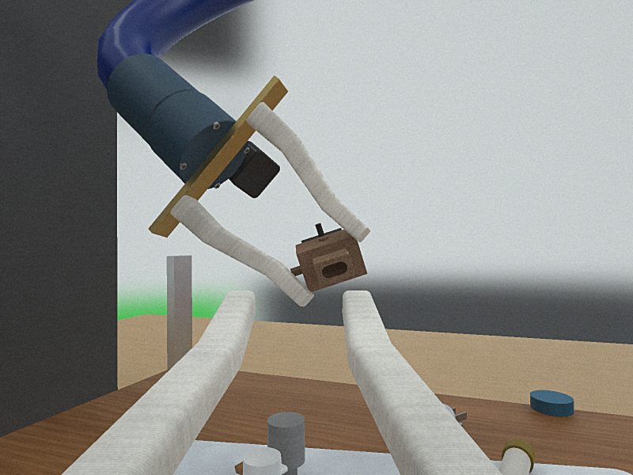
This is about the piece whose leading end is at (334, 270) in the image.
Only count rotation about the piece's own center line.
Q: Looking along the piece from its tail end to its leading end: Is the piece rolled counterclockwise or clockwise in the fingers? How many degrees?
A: counterclockwise, 31°
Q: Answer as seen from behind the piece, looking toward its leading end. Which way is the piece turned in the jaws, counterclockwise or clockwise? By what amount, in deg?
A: counterclockwise, 31°
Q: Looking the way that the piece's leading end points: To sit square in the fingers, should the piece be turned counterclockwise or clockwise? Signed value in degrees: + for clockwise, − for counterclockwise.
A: +31
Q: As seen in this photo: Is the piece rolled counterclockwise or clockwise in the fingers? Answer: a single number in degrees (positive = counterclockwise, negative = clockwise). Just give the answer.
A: -31
